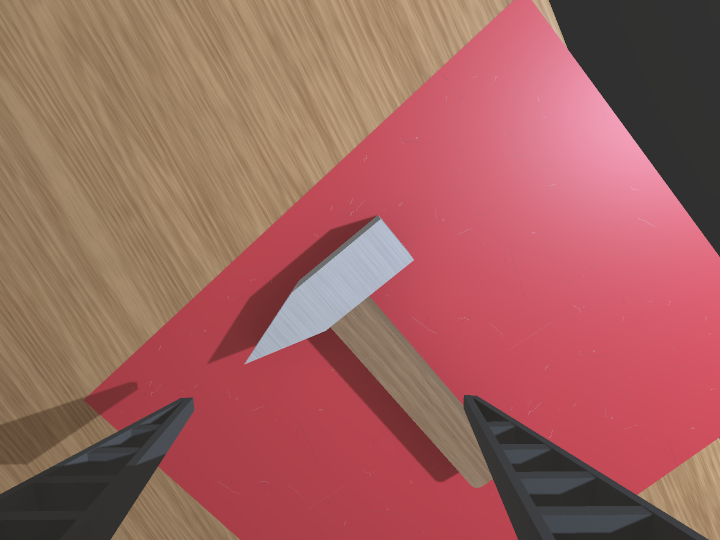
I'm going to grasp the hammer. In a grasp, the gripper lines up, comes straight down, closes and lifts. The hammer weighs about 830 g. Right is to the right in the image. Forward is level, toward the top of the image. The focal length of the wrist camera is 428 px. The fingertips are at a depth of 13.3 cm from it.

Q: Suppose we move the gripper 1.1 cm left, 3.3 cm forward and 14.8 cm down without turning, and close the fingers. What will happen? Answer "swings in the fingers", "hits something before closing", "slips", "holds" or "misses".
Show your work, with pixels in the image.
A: Open fingertips: (261, 237) and (393, 236)
Their height above the table: 1.4 cm
Way in: a finger hits the hammer at (399, 243).
Answer: hits something before closing

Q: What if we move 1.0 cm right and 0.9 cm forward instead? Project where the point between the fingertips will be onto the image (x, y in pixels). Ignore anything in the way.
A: (359, 376)

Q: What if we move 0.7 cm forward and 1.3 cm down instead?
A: (331, 363)

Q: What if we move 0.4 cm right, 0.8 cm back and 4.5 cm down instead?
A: (345, 365)

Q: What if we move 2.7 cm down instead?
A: (333, 365)
